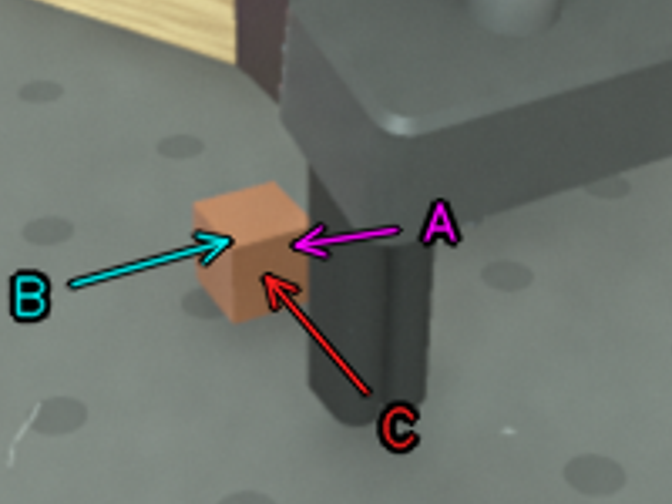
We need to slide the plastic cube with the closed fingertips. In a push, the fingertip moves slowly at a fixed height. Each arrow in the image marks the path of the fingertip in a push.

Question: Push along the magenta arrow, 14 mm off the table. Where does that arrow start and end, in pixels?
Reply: From [396, 230] to [296, 245]

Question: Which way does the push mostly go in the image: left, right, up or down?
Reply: left

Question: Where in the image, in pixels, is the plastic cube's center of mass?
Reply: [254, 252]

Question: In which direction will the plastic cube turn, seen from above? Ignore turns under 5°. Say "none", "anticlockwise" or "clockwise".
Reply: clockwise
